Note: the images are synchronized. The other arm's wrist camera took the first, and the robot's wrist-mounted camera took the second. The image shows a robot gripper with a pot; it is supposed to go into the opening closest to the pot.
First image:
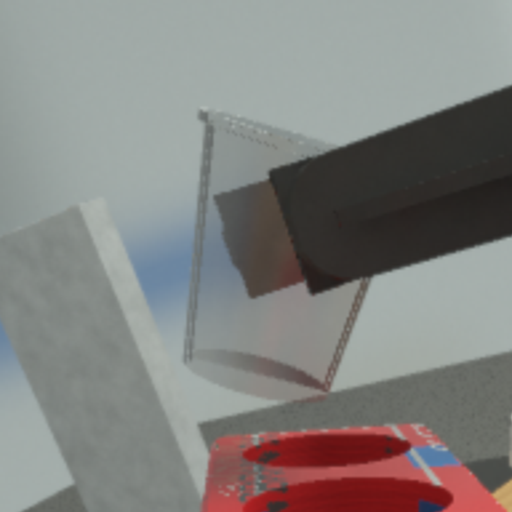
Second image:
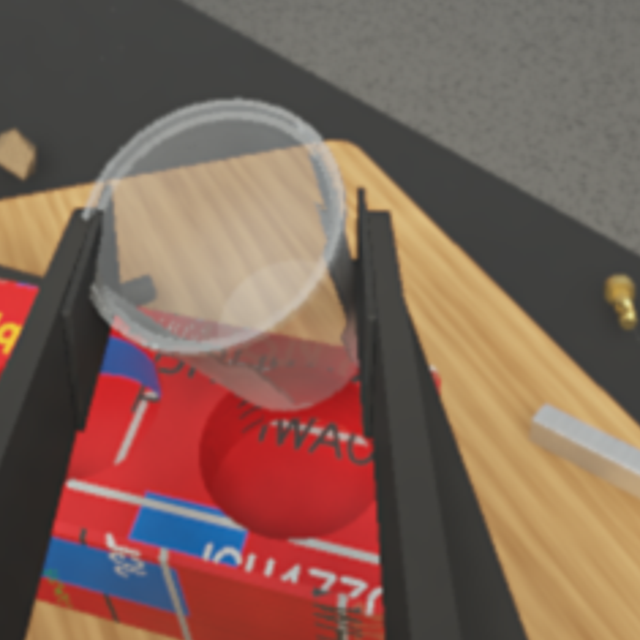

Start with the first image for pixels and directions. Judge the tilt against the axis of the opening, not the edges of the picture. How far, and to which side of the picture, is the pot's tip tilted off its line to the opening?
17° to the left
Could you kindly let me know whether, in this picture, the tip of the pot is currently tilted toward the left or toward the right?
The tip is tilted toward the left.
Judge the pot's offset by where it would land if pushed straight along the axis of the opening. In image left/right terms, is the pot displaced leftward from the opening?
Yes
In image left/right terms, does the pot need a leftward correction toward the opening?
No
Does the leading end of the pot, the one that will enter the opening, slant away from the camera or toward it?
away
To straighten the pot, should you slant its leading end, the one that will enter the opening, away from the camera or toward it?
toward
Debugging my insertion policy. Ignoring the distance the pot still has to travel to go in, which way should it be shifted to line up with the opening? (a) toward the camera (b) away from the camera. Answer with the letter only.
b
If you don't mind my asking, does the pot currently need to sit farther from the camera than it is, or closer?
farther
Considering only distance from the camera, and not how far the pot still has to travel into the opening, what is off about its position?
It is too close to the camera
